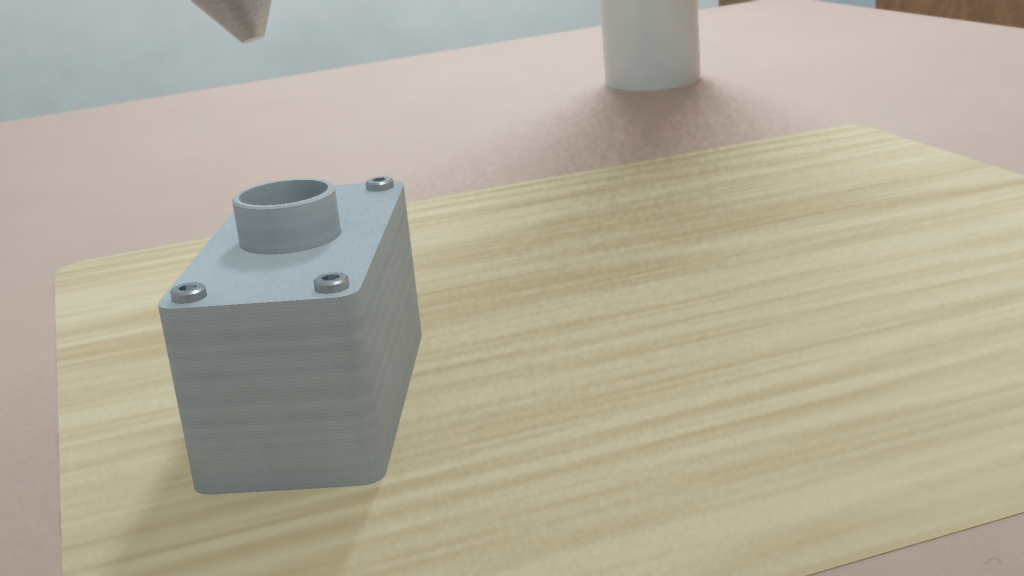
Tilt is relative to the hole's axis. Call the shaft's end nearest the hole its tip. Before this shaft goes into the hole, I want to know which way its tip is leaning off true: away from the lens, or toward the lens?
Toward the lens
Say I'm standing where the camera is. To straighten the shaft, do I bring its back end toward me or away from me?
Toward
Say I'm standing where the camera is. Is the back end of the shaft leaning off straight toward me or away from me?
Away
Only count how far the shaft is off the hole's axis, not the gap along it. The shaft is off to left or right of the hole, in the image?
Left
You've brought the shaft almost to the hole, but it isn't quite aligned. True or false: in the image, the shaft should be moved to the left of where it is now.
False
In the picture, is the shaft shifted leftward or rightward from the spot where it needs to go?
It's shifted leftward.
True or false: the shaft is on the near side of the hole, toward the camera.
False
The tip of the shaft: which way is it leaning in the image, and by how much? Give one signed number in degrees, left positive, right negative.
-11.2°
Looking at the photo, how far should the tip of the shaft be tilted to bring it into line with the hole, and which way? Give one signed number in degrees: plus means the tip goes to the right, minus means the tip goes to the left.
-11.2°
